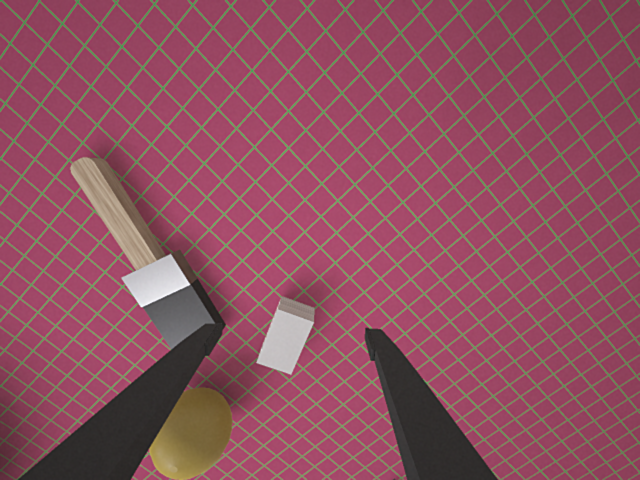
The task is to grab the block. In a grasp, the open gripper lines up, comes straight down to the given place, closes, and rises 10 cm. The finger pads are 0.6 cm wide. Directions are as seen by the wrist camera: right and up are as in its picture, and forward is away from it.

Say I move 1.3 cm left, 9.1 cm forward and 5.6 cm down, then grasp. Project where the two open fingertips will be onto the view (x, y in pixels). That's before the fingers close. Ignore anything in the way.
[246, 360] and [330, 363]

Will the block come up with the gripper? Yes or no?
No

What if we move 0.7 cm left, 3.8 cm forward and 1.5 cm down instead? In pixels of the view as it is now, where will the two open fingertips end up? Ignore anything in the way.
[233, 331] and [343, 335]

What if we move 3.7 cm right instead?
[300, 328] and [442, 332]
